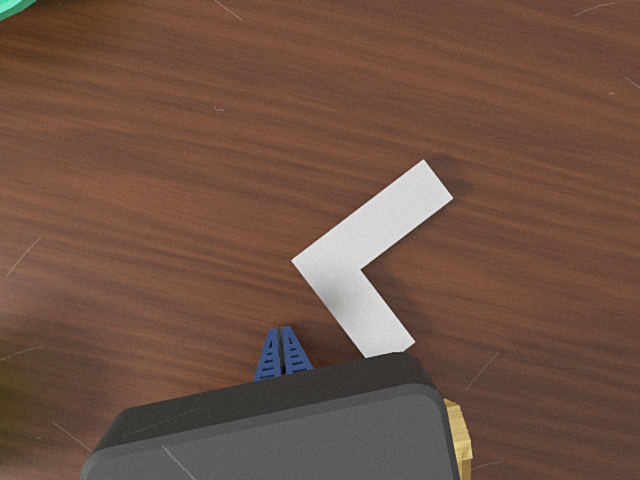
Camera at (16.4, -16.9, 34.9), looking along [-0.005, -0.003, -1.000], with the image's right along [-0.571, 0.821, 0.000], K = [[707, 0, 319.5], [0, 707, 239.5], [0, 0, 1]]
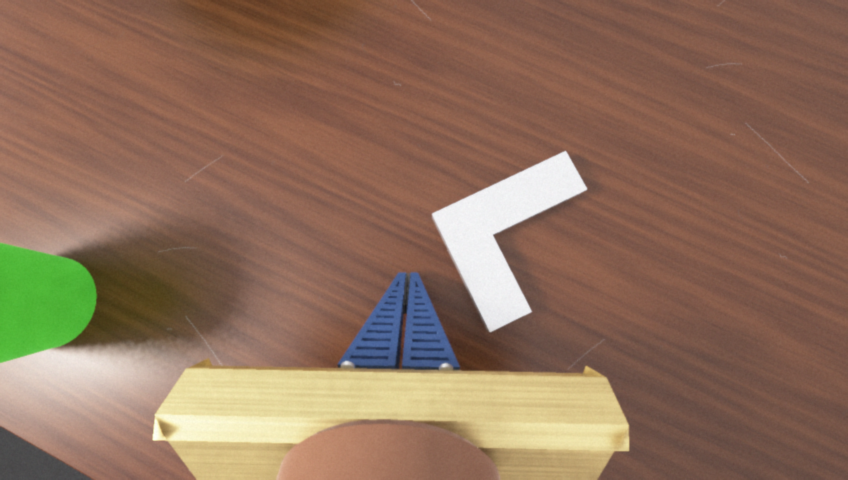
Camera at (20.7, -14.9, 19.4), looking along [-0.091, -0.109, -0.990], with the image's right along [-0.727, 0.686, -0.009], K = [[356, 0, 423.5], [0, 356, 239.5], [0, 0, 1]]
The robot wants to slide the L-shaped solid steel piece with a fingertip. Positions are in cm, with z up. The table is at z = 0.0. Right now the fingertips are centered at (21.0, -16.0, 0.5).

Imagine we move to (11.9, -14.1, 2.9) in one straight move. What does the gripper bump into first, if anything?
The L-shaped solid steel piece

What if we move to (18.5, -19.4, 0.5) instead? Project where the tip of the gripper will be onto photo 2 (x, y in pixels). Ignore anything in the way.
(400, 200)
